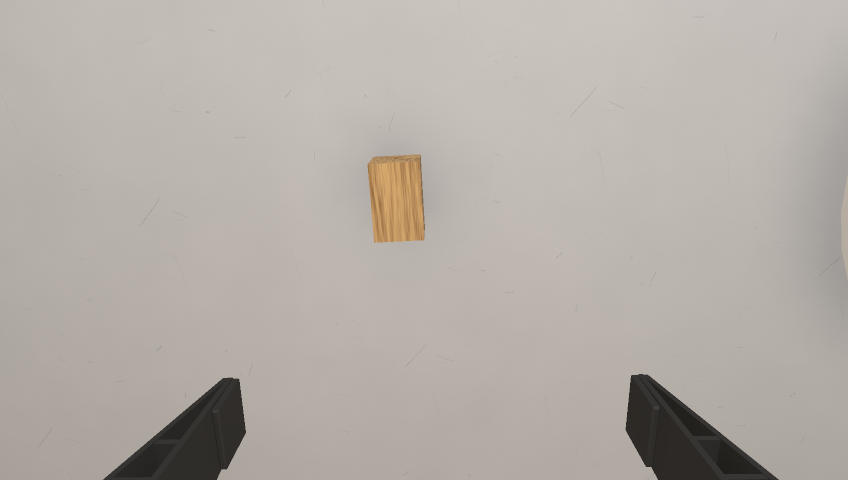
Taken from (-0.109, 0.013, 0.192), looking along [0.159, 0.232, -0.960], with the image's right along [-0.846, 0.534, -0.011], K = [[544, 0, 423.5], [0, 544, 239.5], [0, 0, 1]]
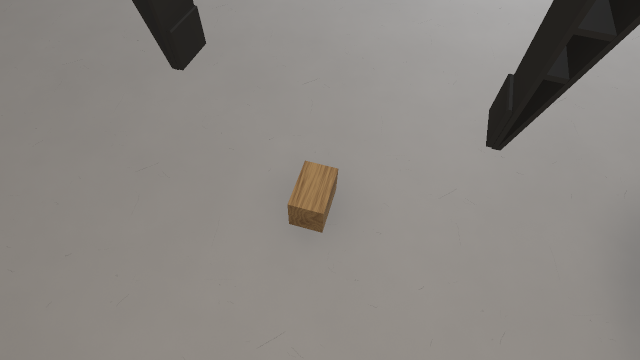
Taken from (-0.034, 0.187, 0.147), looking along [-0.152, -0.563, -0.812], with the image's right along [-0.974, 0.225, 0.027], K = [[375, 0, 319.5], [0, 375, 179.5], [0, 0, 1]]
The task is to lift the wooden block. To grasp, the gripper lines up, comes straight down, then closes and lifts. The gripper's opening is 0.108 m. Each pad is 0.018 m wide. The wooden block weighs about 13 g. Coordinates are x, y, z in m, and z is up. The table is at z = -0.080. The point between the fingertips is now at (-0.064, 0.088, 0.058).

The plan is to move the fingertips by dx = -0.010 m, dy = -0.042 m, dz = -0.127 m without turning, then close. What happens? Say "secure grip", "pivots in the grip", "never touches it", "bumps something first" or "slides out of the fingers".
secure grip

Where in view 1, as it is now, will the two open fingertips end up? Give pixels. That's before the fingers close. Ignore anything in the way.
(291, 181) and (514, 178)

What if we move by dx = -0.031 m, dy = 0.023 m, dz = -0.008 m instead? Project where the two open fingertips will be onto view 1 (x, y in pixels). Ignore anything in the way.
(381, 399) and (747, 396)

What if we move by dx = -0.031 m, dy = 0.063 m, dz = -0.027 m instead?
(449, 454) and (762, 452)
